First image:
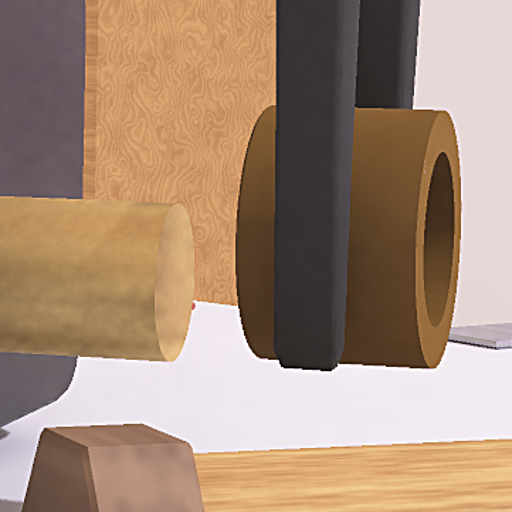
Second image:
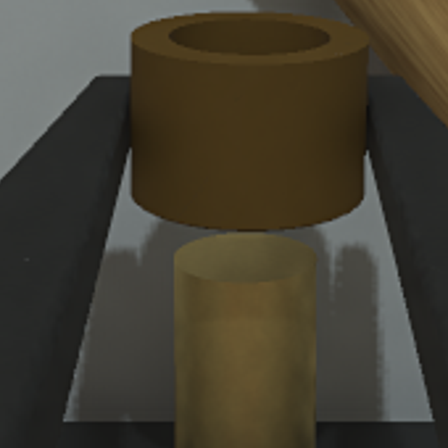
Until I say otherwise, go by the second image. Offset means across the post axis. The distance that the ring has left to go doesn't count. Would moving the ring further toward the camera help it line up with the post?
No
